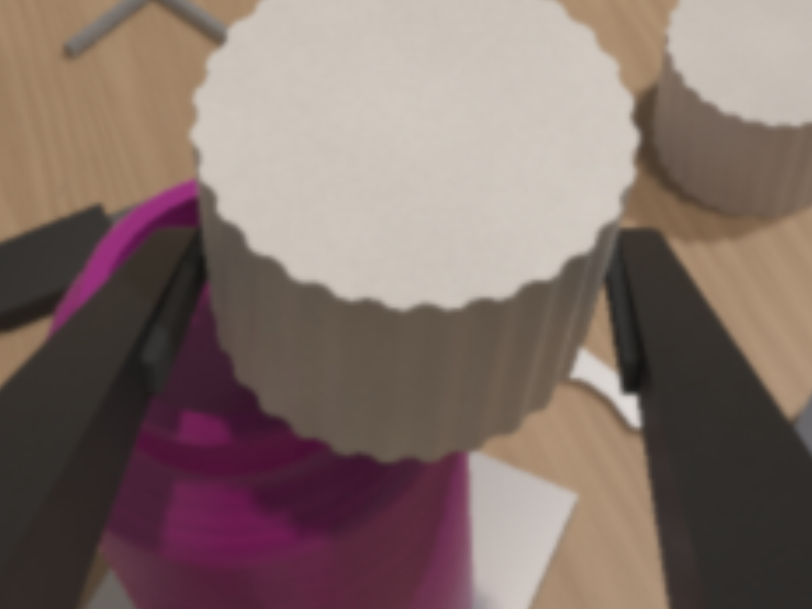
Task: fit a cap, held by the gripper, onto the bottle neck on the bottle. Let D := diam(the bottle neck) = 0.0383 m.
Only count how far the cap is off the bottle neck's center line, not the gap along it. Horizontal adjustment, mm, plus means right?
-19.7 mm
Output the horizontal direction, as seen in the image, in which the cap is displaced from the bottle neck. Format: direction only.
right
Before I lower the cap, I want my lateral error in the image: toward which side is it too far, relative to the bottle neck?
The right.
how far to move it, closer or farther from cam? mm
farther, 6.6 mm
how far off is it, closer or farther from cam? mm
closer, 6.6 mm
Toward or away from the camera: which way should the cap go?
Away from the camera
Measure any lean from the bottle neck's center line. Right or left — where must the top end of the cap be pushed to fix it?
It must be pushed to the left.
